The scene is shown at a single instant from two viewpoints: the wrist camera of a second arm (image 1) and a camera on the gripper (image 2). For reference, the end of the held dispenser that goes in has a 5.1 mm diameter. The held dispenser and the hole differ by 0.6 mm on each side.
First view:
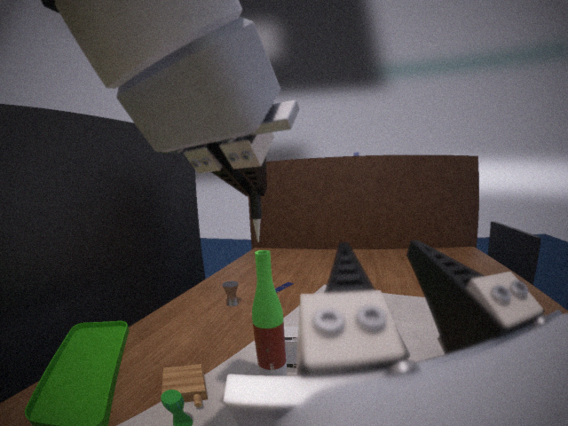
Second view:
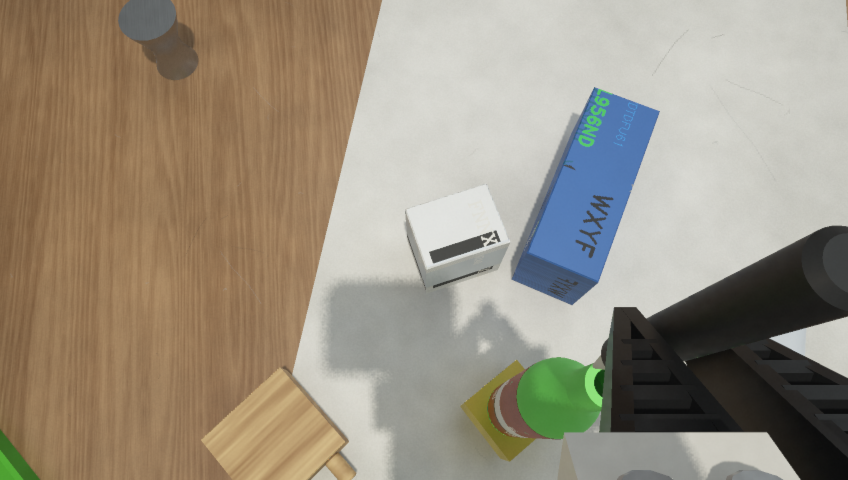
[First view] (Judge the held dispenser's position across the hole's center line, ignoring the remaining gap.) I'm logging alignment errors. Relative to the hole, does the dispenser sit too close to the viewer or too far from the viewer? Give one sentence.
It sits too far from the viewer.
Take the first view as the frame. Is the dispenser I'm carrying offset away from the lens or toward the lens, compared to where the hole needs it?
It's offset away from the lens.
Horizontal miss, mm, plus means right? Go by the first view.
-2.3 mm
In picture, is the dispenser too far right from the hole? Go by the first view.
No
